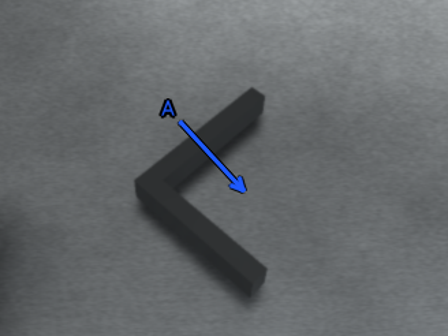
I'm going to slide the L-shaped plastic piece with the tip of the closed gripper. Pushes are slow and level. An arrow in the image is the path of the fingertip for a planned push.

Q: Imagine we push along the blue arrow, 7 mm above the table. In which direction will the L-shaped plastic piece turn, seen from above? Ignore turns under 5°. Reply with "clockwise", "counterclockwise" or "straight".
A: clockwise
